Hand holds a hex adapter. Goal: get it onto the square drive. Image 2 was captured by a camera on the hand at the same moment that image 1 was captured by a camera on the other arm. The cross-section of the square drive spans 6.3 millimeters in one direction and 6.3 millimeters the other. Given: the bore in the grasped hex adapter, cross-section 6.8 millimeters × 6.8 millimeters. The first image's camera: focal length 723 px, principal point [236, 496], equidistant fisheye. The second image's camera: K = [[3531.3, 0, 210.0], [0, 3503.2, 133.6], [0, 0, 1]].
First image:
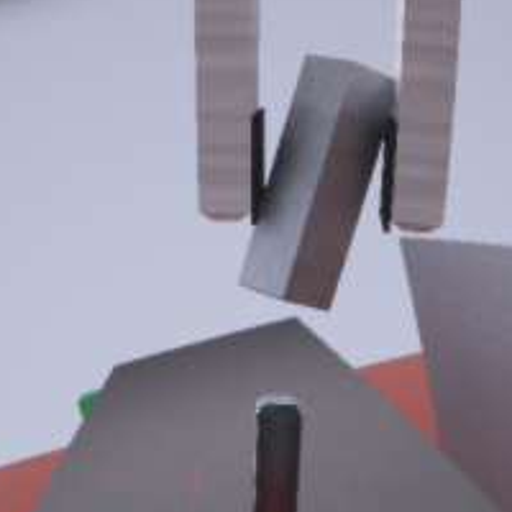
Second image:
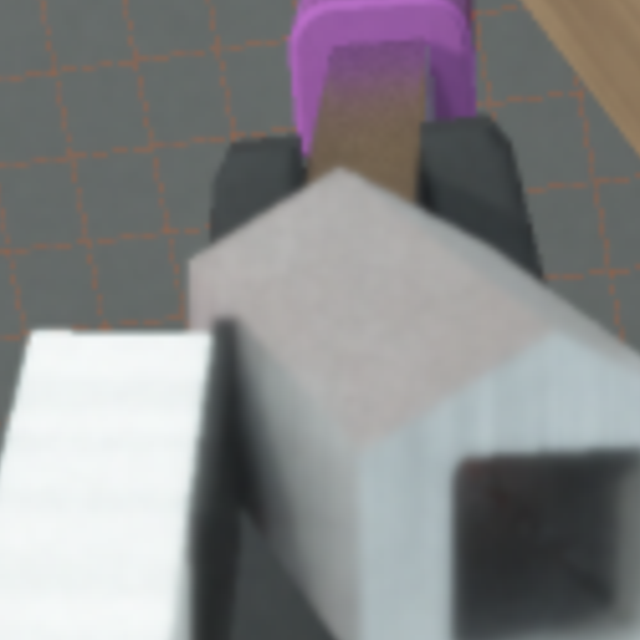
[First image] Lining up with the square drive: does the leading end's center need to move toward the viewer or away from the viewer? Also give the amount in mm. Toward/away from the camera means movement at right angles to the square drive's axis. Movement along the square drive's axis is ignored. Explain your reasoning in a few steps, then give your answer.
The first image: leading end at [284, 295], square drive at [279, 399]
The second image: leading end at [339, 339], square drive at [352, 360]
Let g be the gap along the axis, d the offset away from the first image's camera, and s the offset to the right in the first image
s ≈ 0.1 mm
In the first image it looks 14.2 mm out along the axis: 0.96 g + 0.27 d = 14.2
In the second image it looks -0.8 mm out along the axis: 0.25 g - 0.96 d - 0.16 s = -0.8
Solving: g = 13.6 mm, d = 4.4 mm
Answer: toward, 4.4 mm

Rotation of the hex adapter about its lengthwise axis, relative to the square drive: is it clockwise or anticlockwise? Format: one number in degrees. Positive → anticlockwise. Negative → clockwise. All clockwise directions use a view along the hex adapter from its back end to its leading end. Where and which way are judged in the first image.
-5

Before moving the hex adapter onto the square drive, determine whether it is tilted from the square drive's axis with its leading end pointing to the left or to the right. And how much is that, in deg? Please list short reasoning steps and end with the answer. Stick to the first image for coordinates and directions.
Leading end at [284, 295]
30 mm back along its center line: [348, 87]
If it were straight, that would be at [292, 77]
The difference has a component of 56.1 px to the right
At about 7.63 px/mm, that's 56.1 / 7.63 = 7.4 mm
Its back end leans asin(7.4 / 30) = 14° that way, so its leading end points to the left
Answer: left, 14°
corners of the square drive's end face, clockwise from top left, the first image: [260, 393], [298, 395], [299, 405], [259, 404]
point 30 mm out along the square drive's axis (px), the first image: [288, 174]
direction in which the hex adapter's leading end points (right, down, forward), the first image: [-0.27, 0.88, 0.38]
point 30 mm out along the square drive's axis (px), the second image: [329, 564]
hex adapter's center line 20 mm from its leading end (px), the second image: [460, 459]
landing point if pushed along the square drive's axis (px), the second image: [349, 266]
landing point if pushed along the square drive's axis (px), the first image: [280, 391]
